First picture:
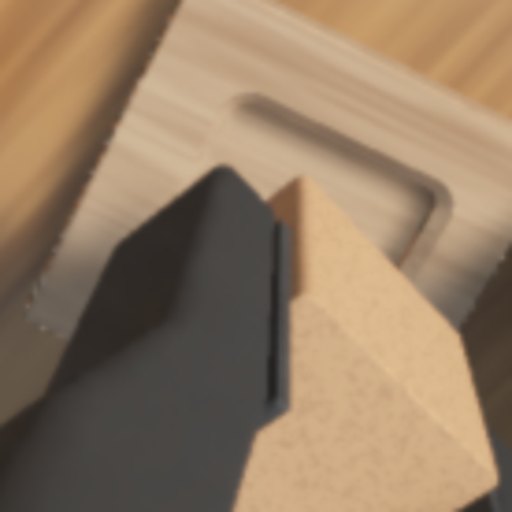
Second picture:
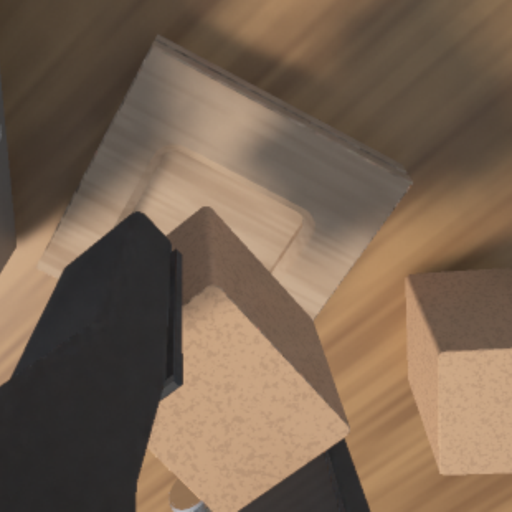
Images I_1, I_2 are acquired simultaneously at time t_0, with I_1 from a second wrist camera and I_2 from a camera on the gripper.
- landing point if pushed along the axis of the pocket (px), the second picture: [215, 233]
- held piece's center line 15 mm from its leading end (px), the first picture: [312, 393]
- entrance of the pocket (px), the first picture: [301, 231]
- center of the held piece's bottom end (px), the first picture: [309, 316]
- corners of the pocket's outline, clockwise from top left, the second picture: [168, 149], [309, 222], [246, 315], [112, 248]
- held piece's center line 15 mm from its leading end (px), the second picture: [215, 359]
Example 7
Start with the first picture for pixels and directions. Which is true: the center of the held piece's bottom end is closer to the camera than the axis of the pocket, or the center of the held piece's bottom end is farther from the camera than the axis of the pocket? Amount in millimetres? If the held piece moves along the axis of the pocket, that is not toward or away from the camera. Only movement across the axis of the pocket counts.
0.4 mm farther
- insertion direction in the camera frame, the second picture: [0.08, -0.32, 0.94]
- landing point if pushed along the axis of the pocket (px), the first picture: [292, 236]
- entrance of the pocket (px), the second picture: [209, 235]
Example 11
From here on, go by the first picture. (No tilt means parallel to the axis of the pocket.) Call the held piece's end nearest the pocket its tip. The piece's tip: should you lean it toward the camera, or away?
away
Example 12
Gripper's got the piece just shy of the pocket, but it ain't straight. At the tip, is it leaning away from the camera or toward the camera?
Toward
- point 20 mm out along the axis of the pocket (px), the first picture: [317, 296]
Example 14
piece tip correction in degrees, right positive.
-5
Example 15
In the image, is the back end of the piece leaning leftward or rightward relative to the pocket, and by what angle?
Leftward, 5°
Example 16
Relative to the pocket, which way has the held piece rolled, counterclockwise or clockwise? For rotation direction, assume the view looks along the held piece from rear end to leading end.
clockwise
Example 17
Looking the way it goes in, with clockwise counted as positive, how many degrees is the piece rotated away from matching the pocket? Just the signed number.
+22
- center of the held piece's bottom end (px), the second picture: [210, 304]
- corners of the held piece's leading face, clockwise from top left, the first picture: [150, 287], [303, 169], [464, 339], [315, 442]
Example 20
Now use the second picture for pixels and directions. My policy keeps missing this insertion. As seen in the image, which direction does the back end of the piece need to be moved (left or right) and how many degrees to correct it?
Left, 4 degrees
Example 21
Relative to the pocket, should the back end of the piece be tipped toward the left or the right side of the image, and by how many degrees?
Toward the left side, 4 degrees
